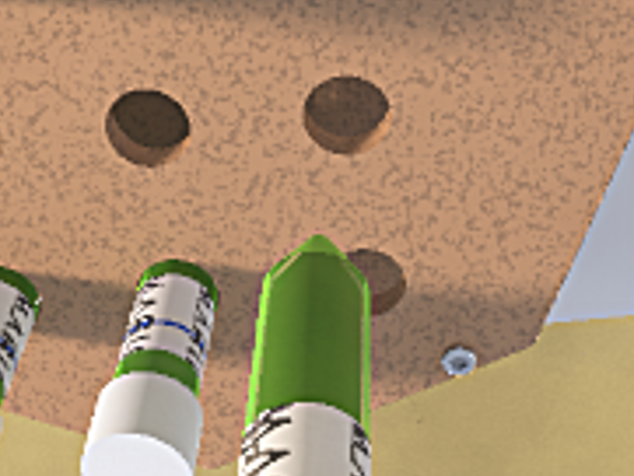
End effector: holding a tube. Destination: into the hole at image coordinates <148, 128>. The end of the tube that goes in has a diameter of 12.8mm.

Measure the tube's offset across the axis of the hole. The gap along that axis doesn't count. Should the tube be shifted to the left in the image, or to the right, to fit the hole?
It should be shifted to the left.
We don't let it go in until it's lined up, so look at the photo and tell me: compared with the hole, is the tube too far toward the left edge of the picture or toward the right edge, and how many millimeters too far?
Toward the right edge, 26.6 mm
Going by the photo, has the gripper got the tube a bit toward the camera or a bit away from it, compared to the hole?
A bit toward the camera, 8.0 mm.
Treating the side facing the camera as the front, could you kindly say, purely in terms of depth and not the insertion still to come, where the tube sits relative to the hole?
In front of it
